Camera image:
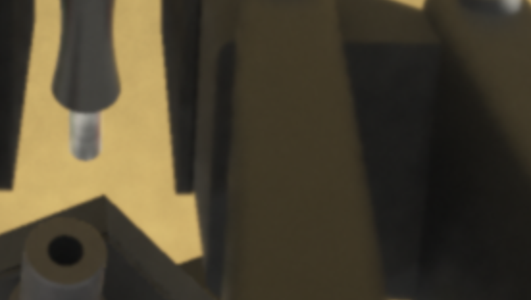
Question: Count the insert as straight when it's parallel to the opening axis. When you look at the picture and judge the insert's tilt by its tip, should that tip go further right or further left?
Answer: The tip should go further left.
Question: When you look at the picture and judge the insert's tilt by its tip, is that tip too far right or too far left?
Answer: The tip is too far right.
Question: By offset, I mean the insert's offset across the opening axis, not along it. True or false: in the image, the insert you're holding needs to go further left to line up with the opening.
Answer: True
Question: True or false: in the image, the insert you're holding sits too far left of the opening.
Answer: False
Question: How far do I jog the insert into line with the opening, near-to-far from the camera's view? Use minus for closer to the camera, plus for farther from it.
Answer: -5.3 mm
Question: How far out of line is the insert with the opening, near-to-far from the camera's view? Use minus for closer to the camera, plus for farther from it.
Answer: +5.3 mm
